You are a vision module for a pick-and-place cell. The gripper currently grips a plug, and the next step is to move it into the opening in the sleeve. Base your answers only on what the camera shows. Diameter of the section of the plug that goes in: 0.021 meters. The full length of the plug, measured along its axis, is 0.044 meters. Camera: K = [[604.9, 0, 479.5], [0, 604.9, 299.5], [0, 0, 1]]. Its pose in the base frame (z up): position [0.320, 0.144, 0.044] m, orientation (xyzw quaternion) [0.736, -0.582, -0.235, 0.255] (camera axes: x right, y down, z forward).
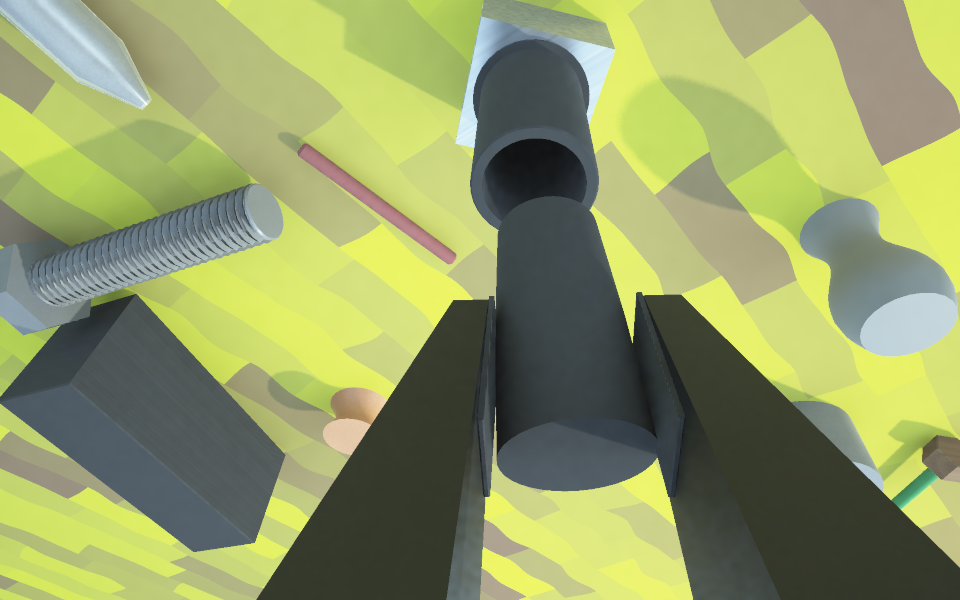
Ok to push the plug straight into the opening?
Not yet. Swing the plug's rear end 3 degrees to the left and 9 degrees toward the viewer, pivoting on its tip. Shift the plug 0.0021 m to the left and 0.0007 m away from the viewer. Then guide it straight in.

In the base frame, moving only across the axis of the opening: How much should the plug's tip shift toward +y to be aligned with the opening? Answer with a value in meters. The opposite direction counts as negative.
0.0018

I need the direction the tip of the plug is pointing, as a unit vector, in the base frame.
[0.14, 0.10, -0.99]

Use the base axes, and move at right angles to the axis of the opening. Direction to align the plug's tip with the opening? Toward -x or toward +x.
-x

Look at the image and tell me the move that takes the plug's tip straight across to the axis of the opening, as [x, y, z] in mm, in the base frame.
[-1.3, 1.8, 0.0]
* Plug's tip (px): [547, 234]
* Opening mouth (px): [534, 187]
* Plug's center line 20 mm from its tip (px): [558, 319]
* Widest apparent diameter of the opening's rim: 105 px
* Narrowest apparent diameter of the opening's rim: 92 px
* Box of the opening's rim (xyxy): [482, 138, 586, 230]
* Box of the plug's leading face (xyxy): [497, 196, 597, 269]
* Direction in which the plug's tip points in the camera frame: [-0.02, -0.76, 0.65]

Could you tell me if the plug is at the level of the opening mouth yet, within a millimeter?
No
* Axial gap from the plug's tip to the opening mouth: 0.0190 m
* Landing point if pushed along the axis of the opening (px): [544, 183]
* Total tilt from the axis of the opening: 10 degrees
